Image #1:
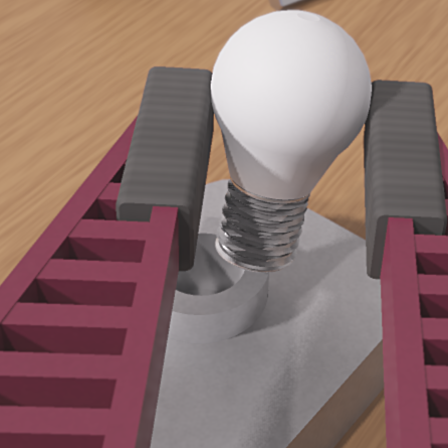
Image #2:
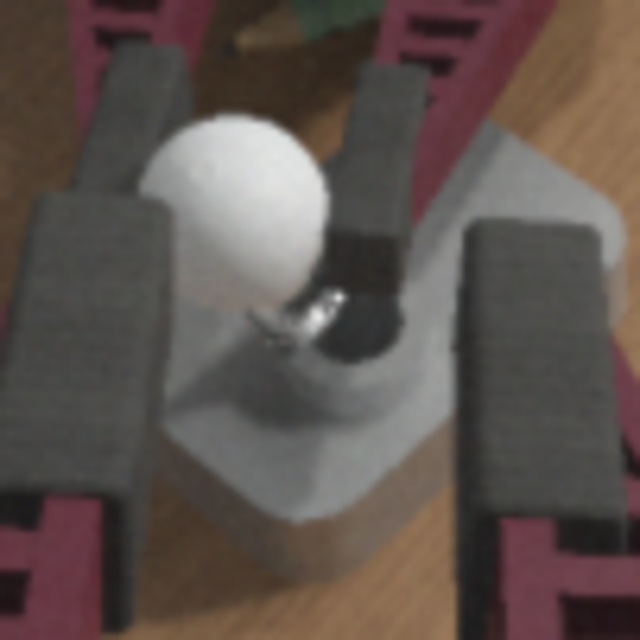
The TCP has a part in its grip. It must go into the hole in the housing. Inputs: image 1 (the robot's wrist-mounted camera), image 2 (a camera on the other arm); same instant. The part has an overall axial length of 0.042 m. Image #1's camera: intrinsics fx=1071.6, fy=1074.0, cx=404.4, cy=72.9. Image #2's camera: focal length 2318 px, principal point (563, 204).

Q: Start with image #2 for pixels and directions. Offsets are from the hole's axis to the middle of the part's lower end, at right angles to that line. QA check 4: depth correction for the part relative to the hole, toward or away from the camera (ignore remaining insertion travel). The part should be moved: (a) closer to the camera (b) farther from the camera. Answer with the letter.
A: a

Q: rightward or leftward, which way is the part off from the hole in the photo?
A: leftward

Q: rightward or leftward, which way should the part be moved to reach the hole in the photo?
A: rightward

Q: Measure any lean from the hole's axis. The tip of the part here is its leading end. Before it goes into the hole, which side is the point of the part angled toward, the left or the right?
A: It's angled toward the right.

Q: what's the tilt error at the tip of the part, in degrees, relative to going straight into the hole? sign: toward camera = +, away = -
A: -12°

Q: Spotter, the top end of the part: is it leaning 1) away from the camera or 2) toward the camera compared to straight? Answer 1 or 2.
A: 2
